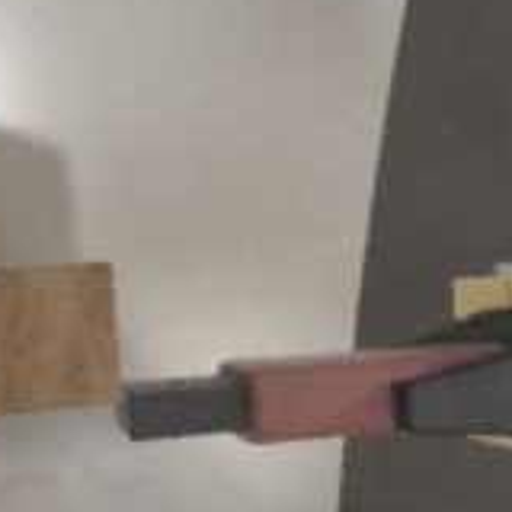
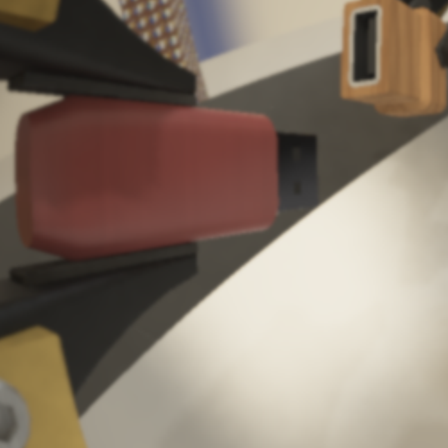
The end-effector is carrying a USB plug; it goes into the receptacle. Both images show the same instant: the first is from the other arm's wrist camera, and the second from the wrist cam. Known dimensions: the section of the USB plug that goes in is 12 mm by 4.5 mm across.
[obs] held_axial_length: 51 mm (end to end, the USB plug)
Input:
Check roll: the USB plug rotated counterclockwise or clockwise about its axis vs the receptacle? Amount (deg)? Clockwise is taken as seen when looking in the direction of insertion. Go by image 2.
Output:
clockwise, 1 deg
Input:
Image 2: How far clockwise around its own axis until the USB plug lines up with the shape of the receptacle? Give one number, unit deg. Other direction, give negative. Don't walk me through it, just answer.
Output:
-1
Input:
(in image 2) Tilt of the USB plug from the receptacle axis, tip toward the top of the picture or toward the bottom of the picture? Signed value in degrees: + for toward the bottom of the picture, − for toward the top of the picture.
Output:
0
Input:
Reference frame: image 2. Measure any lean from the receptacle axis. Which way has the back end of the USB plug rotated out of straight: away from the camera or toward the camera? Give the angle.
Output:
Away from the camera, 3°
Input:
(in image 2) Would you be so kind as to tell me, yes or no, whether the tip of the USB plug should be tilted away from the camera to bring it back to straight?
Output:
Yes
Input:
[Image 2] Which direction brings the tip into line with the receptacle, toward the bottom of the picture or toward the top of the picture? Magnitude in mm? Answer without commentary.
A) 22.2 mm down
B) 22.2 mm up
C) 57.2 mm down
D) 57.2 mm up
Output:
B
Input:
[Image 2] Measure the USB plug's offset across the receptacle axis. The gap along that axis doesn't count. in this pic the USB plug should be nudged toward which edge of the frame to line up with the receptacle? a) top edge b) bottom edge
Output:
a
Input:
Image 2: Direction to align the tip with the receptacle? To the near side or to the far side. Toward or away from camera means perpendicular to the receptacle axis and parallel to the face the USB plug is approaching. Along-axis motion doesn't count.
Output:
near side
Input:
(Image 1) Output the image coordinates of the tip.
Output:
(121, 410)
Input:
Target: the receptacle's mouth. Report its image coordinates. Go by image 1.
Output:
(103, 325)
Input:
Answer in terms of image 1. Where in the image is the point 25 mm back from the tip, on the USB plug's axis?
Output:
(348, 391)
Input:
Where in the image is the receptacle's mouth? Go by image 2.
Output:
(364, 45)
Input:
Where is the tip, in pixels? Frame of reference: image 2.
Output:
(308, 171)
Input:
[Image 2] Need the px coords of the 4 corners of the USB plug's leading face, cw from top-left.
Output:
(298, 136), (317, 134), (319, 207), (300, 207)
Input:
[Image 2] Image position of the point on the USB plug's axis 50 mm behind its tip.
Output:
(29, 179)
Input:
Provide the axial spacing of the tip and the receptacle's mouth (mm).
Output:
3.4 mm
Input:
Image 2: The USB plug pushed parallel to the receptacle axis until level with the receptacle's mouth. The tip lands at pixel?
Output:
(319, 170)
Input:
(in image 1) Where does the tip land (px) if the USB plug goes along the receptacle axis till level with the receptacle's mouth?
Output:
(89, 414)
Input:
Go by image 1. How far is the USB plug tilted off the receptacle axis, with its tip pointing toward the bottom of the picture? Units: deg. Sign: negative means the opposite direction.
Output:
-2
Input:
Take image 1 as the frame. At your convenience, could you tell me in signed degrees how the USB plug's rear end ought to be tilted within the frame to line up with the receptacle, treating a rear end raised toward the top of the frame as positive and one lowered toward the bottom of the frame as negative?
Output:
+2°
